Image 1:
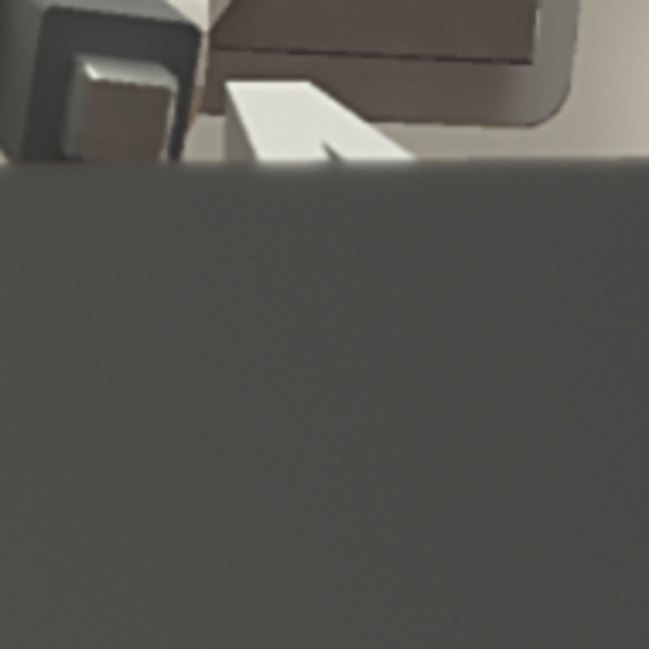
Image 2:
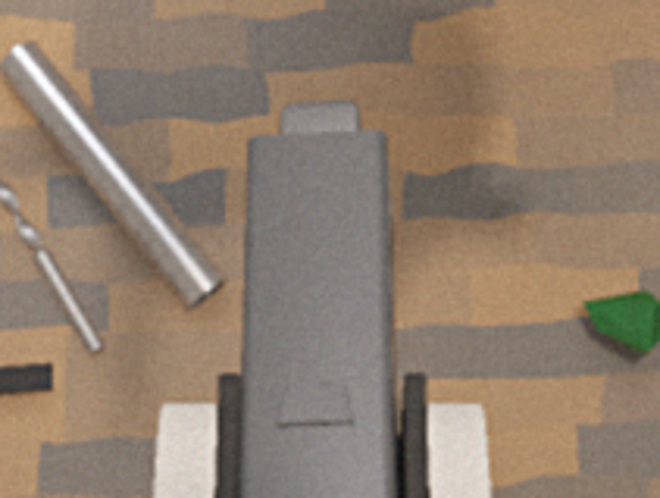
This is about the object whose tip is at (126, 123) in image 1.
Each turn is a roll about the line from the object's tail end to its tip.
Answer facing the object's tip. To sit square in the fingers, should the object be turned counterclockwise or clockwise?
counterclockwise

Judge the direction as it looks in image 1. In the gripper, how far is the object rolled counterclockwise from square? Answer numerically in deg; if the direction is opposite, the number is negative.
-4
